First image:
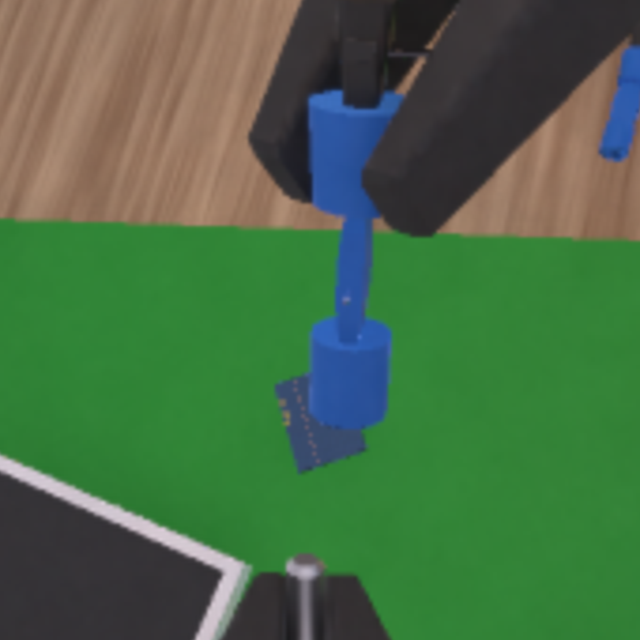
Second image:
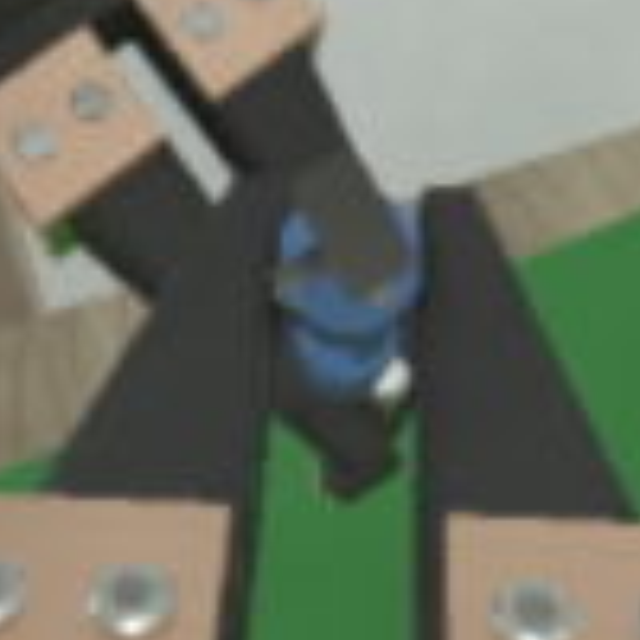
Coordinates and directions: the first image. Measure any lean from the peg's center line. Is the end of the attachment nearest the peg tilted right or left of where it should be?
left
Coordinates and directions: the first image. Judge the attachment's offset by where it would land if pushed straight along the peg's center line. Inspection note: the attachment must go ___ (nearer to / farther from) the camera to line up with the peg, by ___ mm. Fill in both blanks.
Farther from, 2 mm
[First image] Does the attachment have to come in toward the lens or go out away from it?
out
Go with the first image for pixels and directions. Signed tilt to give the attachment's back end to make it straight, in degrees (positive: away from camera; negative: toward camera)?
+2°
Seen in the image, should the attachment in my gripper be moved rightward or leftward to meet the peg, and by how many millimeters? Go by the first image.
Leftward, 5 mm
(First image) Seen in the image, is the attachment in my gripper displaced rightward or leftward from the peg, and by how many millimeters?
Rightward, 5 mm
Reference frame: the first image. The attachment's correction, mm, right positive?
-5 mm
